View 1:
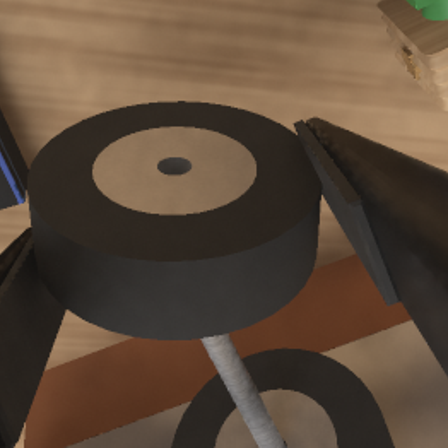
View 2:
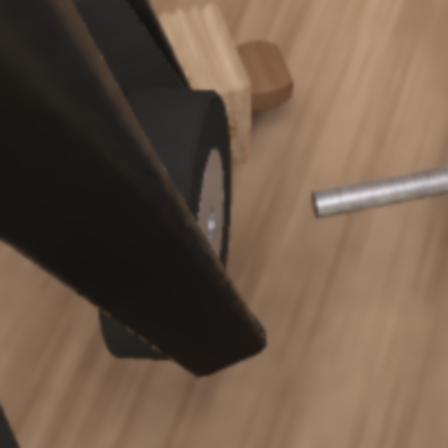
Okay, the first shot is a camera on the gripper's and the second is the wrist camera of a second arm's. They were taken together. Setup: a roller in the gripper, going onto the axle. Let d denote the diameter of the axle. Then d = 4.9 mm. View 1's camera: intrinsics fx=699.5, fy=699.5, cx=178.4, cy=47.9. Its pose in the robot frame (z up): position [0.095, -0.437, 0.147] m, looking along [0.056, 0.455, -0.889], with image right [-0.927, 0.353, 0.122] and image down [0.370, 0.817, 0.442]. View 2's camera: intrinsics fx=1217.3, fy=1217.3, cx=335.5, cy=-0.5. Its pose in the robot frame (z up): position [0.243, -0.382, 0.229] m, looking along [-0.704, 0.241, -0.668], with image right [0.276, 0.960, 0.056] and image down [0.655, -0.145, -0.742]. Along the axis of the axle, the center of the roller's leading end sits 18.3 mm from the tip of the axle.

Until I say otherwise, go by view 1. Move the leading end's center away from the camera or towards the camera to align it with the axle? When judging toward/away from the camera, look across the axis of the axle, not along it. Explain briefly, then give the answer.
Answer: View 1: leading end at (176, 238), axle at (205, 318)
View 2: leading end at (211, 223), axle at (314, 205)
Let g be the gap along the axis, d the offset away from view 1's camera, and s the offset to the right in view 1
s ≈ 1.8 mm
In view 1 it looks 13.3 mm out along the axis: 0.68 g + 0.73 d - 0.01 s = 13.3
In view 2 it looks 18.3 mm out along the axis: 0.98 g + 0.13 d + 0.15 s = 18.3
Solving: g = 18.2 mm, d = 1.3 mm
=> Towards
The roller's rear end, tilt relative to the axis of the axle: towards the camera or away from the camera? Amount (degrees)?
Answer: 0 degrees
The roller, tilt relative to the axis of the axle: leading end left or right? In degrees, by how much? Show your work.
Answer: Leading end at (176, 238)
10 mm back along its center line: (175, 187)
If it were straight, that would be at (154, 195)
The difference has a component of 22.2 px right
At about 6.21 px/mm, that's 22.2 / 6.21 = 3.6 mm
Its rear end leans asin(3.6 / 10) = 21° that way, so its leading end points left
=> Left, 21 degrees
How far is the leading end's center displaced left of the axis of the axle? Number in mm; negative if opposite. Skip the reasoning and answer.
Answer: -1.8
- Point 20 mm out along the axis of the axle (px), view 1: (164, 240)
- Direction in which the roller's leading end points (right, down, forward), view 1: [0.01, 0.93, 0.38]
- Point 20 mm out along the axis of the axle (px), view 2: (202, 227)
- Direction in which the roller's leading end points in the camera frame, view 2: [1.00, 0.04, -0.07]
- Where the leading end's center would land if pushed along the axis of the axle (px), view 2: (312, 204)
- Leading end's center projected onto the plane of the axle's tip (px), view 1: (212, 308)
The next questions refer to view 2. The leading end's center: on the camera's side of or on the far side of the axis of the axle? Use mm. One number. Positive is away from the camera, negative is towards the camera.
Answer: 2.2
